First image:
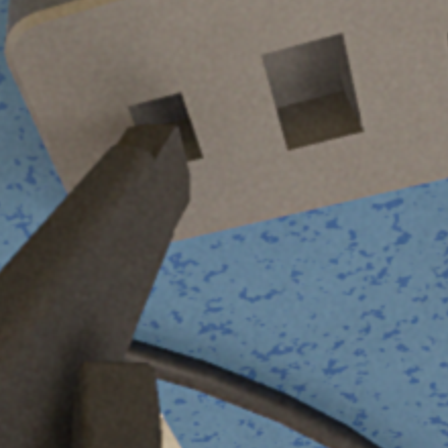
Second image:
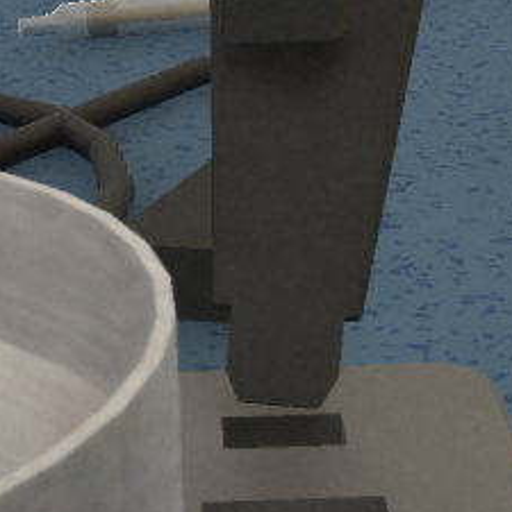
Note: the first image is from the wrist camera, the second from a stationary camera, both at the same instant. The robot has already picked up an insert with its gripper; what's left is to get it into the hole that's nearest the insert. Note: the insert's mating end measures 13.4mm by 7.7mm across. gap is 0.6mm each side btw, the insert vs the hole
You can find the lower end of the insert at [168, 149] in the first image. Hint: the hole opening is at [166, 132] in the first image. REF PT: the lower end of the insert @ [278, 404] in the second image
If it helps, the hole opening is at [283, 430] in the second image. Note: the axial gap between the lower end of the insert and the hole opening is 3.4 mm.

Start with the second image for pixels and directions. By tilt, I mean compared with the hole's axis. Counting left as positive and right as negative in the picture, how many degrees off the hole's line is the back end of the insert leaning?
-6°
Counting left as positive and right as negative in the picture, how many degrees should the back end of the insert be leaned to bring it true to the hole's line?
6°
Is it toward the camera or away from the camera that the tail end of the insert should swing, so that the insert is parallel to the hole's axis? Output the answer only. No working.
toward
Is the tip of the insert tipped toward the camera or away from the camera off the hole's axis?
toward
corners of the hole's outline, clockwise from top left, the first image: [127, 106], [181, 91], [204, 158], [152, 171]
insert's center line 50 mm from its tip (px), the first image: [13, 405]
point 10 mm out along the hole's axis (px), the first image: [173, 174]
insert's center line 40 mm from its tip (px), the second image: [308, 78]
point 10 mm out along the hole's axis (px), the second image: [282, 354]
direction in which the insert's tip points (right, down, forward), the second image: [-0.09, 0.99, -0.09]
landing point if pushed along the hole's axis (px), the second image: [279, 430]
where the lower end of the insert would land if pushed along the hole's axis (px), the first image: [165, 135]
